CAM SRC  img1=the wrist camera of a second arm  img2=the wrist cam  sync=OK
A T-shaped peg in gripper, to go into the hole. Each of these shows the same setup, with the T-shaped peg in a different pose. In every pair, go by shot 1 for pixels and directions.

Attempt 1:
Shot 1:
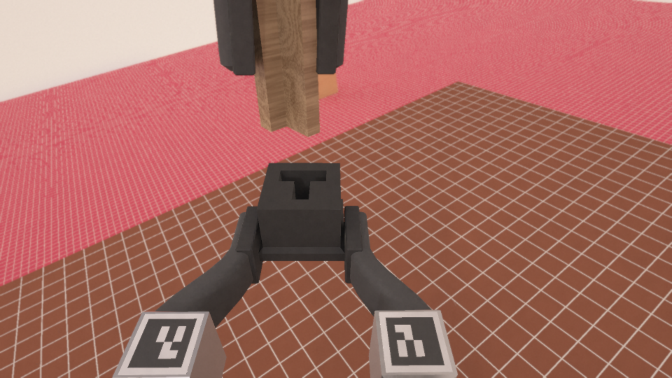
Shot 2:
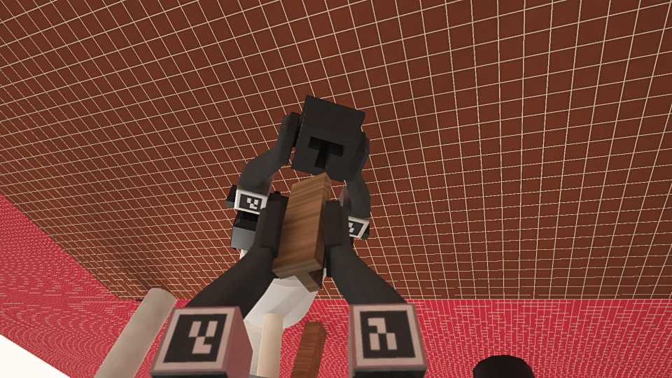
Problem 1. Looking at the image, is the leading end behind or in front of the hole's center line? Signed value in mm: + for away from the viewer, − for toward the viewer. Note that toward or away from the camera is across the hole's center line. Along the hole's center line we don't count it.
-2

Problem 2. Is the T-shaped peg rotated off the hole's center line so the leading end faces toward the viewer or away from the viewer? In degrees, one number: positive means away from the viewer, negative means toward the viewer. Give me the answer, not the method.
-4

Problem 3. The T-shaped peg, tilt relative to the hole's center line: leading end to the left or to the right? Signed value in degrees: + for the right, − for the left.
0

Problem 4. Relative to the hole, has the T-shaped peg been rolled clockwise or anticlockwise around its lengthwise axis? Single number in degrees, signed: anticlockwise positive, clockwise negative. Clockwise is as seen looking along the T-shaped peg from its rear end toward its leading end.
43

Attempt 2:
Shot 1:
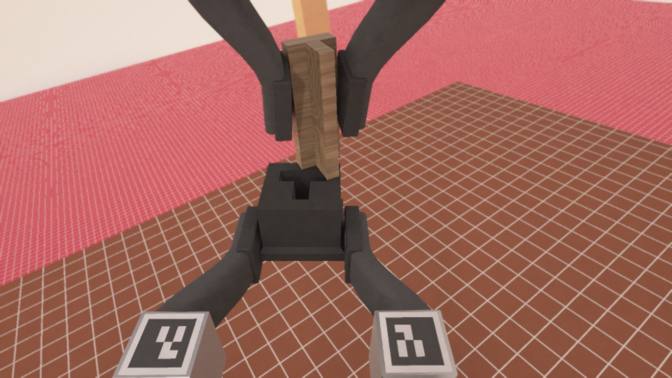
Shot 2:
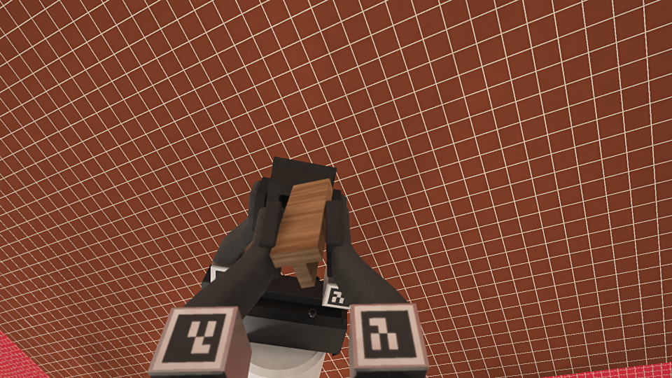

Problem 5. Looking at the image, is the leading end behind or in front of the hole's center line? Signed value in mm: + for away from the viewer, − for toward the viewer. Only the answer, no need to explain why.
10

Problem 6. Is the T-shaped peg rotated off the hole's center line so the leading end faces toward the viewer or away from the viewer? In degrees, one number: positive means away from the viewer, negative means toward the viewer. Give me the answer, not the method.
2

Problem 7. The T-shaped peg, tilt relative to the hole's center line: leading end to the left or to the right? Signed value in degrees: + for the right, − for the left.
3

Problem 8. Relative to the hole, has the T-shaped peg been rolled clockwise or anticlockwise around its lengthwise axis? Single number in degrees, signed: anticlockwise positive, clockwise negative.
26

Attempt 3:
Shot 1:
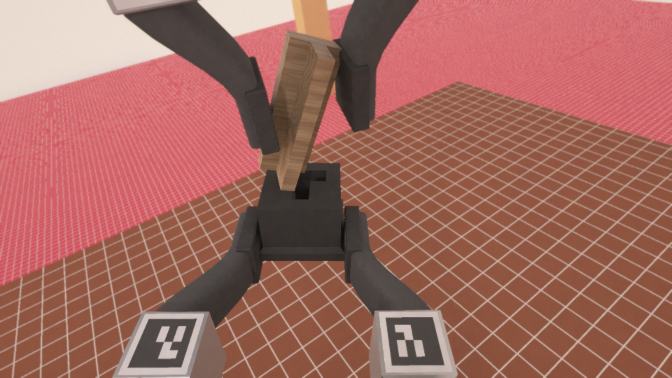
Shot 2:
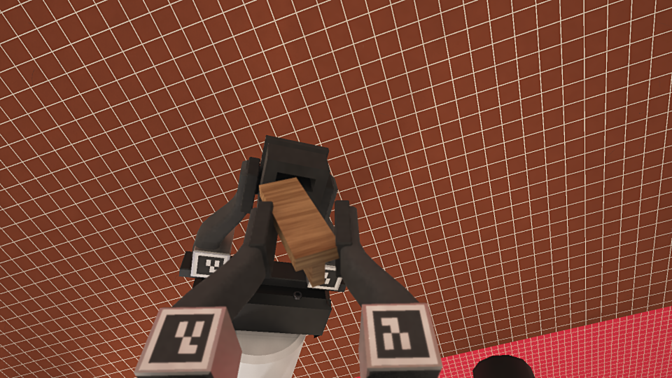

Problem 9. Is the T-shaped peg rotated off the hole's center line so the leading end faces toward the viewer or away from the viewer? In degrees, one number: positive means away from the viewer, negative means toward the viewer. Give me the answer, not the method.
3

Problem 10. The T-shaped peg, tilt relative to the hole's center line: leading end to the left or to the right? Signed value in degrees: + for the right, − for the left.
-17

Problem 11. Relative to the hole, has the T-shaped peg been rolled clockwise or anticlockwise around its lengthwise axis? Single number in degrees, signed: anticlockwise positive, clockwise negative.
15

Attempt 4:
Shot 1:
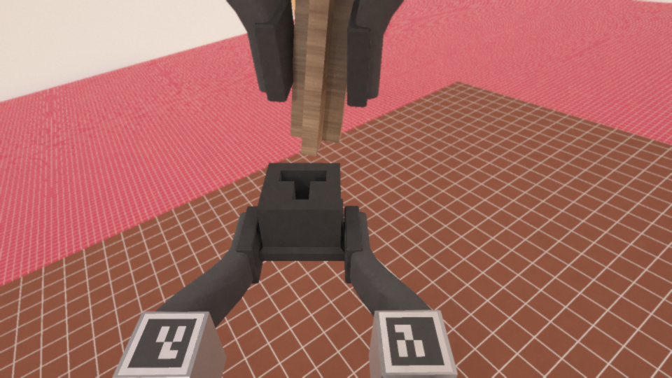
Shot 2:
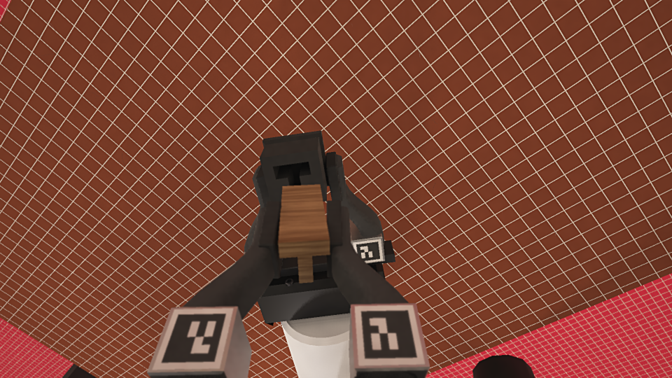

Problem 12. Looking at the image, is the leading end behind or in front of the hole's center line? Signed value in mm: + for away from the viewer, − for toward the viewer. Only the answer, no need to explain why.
-3

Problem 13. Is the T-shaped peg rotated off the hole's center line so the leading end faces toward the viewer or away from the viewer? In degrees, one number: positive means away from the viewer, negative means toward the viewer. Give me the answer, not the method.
-3

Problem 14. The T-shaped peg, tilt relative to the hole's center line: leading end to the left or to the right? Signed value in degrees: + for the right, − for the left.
-6

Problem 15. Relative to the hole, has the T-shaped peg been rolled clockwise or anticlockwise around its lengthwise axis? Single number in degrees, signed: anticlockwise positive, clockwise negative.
-8

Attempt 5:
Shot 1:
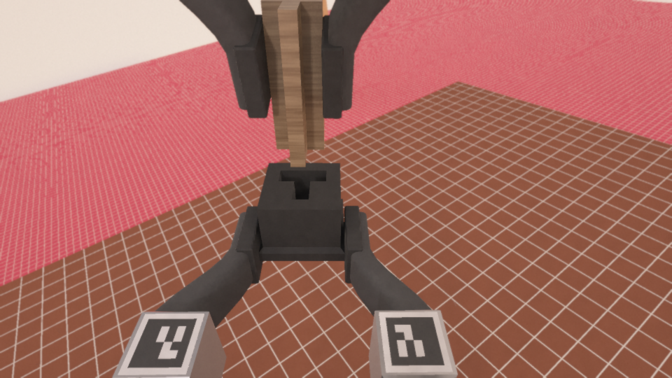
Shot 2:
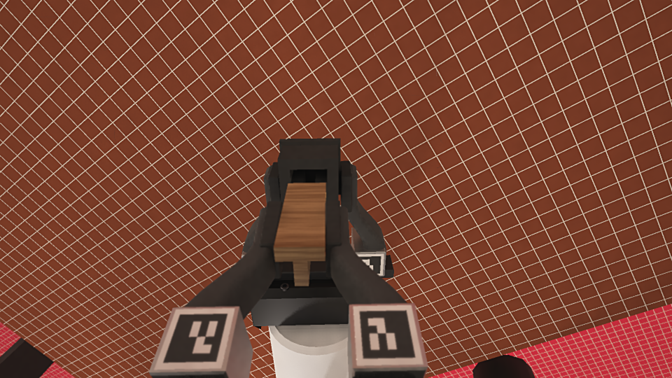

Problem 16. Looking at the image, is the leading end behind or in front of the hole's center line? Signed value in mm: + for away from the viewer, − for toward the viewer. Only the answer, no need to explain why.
0

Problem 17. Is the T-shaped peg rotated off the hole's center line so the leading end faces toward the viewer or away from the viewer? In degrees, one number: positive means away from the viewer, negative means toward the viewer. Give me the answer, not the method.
0

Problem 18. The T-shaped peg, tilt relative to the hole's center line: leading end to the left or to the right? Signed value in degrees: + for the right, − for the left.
0

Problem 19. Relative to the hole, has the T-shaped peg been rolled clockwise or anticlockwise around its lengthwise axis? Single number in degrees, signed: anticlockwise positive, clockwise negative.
0
